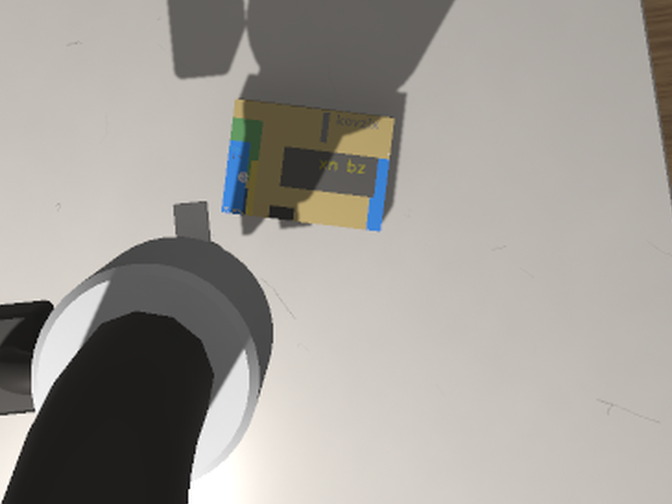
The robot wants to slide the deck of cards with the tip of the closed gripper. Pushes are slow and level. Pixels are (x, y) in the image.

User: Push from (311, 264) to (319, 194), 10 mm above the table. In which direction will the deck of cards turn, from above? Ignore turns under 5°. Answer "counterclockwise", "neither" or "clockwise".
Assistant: counterclockwise
